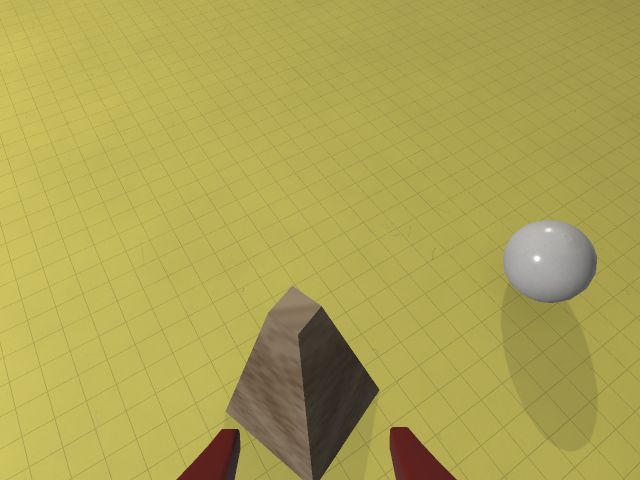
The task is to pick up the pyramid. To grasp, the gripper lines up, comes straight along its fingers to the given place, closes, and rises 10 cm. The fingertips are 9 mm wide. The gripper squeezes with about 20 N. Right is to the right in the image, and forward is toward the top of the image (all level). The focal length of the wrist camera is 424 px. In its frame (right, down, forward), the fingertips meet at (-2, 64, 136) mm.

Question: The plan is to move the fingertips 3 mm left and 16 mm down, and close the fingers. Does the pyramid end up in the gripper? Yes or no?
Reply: No

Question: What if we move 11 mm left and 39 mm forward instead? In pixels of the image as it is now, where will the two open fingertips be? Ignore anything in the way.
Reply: (220, 324) and (350, 323)
